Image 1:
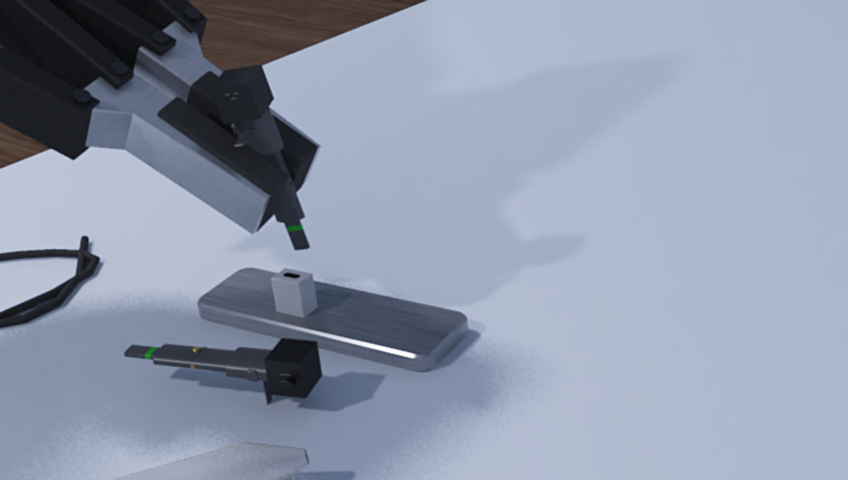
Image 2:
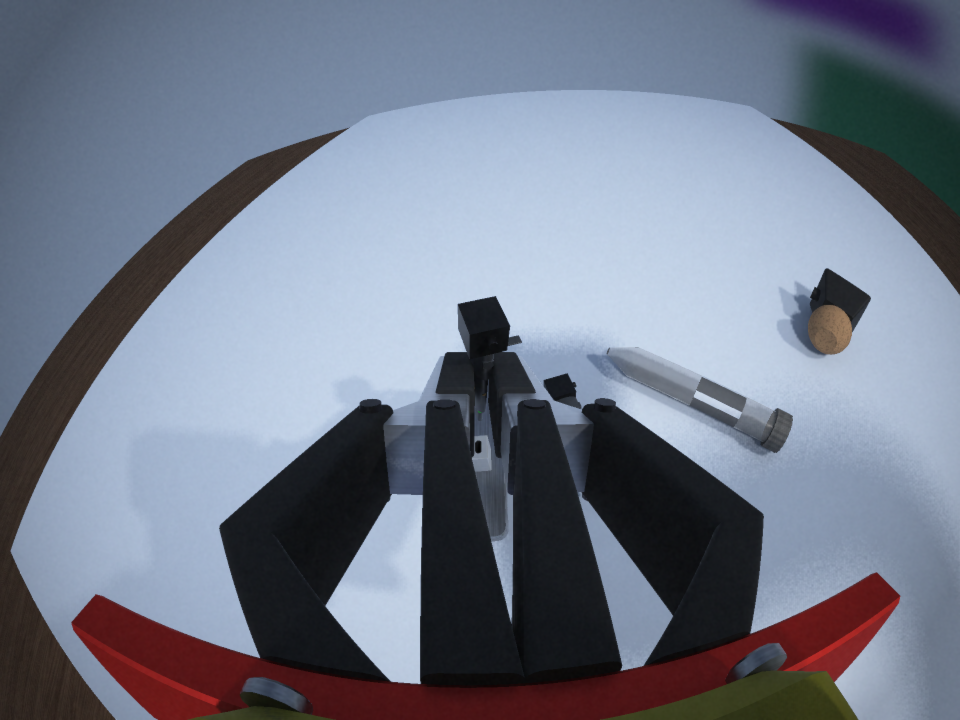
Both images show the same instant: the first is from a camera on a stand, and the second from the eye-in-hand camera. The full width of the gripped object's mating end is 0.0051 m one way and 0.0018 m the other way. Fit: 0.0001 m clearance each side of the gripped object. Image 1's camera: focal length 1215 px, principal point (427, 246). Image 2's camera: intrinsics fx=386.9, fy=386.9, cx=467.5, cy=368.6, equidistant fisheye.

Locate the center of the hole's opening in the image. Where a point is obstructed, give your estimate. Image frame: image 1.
(291, 275)

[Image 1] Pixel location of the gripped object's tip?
(302, 248)

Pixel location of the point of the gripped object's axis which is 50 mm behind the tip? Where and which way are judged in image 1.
(243, 96)

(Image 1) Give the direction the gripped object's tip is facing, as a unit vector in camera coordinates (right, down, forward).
[0.26, 0.81, 0.52]

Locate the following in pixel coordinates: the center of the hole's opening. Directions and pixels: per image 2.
(478, 446)

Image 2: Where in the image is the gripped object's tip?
(478, 415)

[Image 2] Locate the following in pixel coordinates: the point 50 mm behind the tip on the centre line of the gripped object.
(482, 329)

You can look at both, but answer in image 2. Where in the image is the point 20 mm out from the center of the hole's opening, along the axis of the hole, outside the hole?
(469, 419)

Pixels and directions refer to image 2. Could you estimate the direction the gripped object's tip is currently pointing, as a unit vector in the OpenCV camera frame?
[0.00, 0.57, 0.82]

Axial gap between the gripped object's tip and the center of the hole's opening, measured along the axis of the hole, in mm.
11.3 mm

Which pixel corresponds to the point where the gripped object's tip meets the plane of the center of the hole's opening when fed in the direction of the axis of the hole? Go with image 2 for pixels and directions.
(482, 431)

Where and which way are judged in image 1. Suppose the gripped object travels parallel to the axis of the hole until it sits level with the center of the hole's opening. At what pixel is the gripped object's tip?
(307, 282)

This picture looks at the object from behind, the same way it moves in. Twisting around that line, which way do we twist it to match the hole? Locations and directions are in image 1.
Clockwise.

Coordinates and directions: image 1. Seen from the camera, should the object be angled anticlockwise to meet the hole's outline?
No

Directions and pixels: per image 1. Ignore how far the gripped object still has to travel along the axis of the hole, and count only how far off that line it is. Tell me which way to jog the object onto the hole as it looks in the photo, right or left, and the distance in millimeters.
Left, 4.3 millimeters

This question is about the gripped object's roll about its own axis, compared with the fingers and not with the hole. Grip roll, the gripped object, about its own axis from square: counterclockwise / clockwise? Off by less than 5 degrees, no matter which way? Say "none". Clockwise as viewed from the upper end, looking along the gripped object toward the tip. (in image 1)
Counterclockwise

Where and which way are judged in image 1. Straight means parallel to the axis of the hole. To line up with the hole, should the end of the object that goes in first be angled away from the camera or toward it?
toward

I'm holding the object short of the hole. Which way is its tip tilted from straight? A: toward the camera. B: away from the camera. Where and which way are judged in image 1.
B

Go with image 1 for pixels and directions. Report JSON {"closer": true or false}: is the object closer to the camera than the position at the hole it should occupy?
{"closer": true}

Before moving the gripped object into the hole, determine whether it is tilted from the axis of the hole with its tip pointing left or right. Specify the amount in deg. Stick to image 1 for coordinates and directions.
Right, 10.8 degrees

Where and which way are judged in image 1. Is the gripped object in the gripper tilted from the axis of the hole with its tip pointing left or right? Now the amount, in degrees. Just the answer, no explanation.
Right, 10.8 degrees

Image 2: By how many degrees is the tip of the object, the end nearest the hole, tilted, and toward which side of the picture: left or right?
8.3° to the left

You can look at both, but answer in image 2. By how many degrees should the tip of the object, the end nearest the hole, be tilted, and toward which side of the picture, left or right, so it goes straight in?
8.3° to the right

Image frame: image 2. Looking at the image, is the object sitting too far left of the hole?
No

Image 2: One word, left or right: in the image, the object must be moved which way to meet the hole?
left
